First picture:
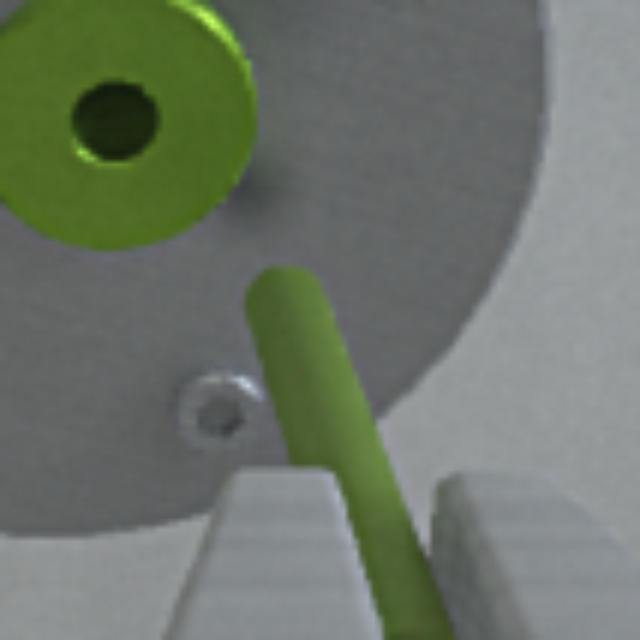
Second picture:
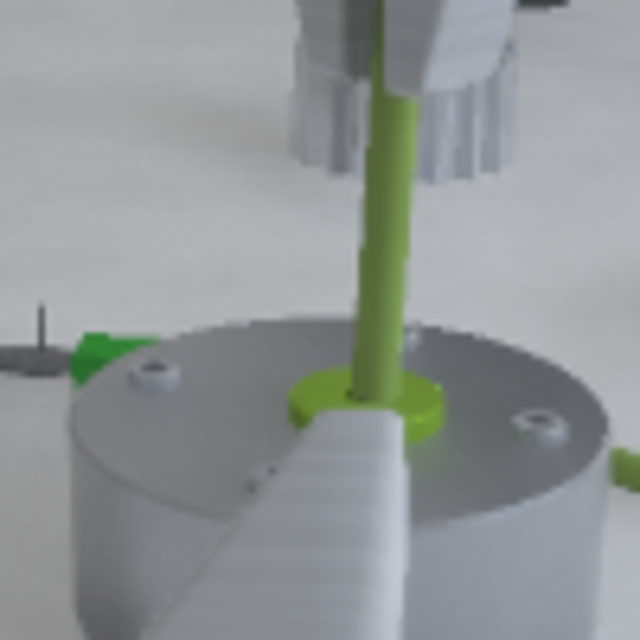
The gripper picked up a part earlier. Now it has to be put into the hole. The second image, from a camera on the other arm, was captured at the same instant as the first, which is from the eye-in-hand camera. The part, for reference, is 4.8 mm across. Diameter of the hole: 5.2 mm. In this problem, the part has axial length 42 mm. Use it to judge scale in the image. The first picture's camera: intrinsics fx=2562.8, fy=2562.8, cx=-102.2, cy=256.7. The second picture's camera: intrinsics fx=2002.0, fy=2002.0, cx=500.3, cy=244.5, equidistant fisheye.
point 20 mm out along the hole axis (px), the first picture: (143, 264)
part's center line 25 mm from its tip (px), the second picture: (390, 154)
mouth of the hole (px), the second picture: (367, 393)

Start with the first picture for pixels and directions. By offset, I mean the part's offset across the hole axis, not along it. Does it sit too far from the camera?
Yes.

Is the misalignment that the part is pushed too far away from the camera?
Yes
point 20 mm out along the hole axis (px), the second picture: (372, 217)
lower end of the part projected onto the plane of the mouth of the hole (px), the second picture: (373, 443)

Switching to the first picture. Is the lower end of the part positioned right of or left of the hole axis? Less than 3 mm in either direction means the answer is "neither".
right

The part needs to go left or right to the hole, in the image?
Left

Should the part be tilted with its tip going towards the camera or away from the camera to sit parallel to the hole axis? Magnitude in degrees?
towards, 3°
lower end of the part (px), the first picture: (284, 302)
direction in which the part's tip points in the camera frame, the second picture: [-0.08, 0.96, 0.27]
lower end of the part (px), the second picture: (374, 394)
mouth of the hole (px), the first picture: (115, 123)
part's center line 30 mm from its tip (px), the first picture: (368, 546)
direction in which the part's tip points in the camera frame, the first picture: [0.00, -0.38, 0.93]
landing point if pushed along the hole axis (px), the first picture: (272, 263)
